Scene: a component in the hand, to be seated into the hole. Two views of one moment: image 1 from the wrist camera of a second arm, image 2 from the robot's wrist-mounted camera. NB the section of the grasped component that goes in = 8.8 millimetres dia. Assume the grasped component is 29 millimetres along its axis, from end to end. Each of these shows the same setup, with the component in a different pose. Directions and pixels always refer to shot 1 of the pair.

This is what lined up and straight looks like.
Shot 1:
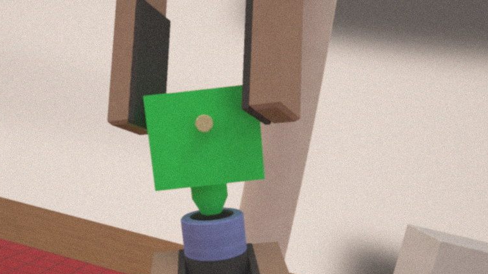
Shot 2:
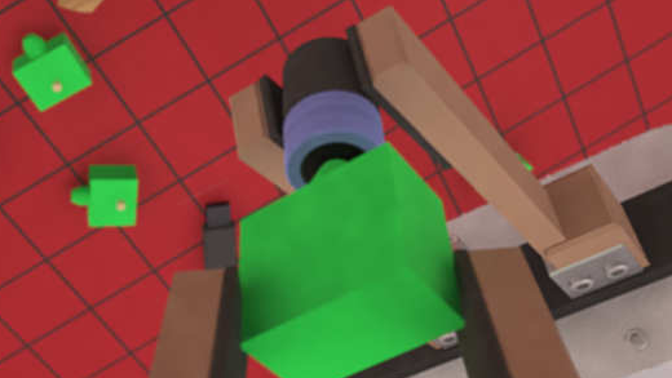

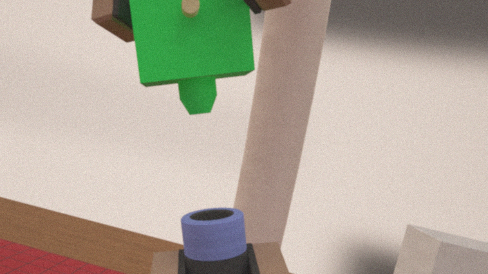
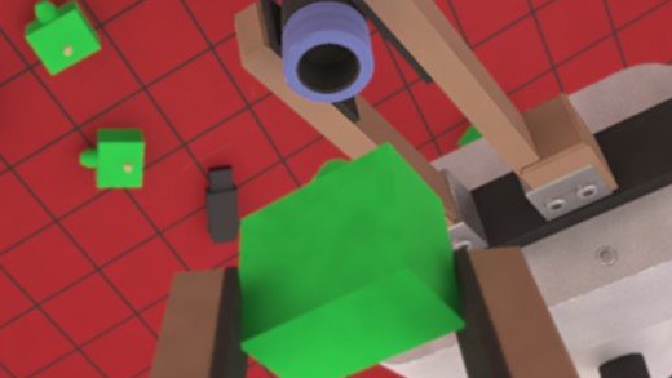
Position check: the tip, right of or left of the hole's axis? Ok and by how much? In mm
0 mm

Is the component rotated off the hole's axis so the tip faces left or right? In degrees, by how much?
0 degrees

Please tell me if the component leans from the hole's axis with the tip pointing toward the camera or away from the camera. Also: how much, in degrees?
0 degrees

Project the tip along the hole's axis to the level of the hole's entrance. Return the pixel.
(210, 215)

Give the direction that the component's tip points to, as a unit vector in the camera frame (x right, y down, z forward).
[0.11, 0.98, 0.17]

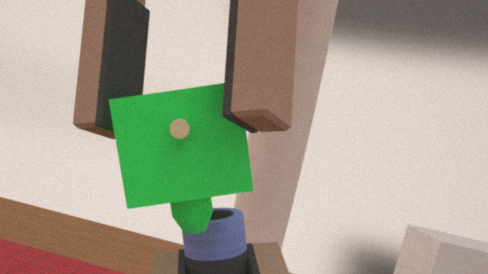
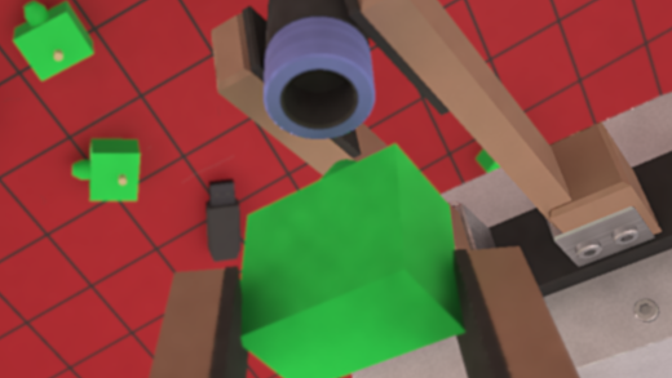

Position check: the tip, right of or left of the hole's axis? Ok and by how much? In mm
4 mm left

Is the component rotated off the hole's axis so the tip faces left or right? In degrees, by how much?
2 degrees right

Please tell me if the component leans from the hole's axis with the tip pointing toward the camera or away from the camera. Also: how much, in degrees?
1 degree toward

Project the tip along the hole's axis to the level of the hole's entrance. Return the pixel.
(195, 231)

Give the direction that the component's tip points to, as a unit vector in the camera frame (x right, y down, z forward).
[0.14, 0.98, 0.15]

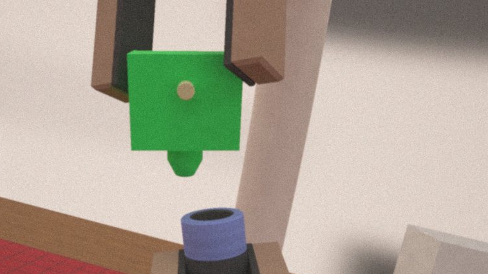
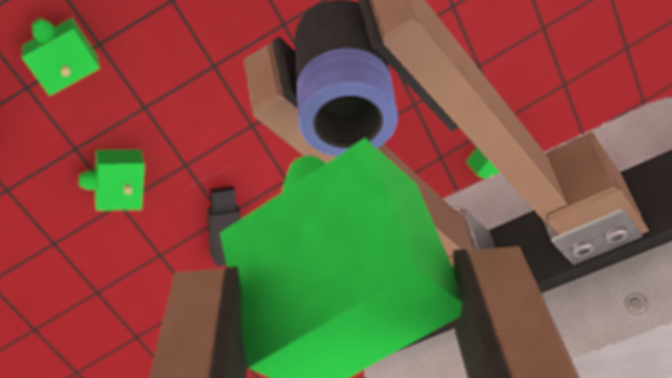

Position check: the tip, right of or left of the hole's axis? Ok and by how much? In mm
5 mm left

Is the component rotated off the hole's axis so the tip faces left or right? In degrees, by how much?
7 degrees left

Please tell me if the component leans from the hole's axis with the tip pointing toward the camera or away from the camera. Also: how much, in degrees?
11 degrees away

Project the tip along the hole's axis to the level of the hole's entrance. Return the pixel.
(189, 213)

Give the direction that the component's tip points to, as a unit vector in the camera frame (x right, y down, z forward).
[-0.01, 0.94, 0.35]
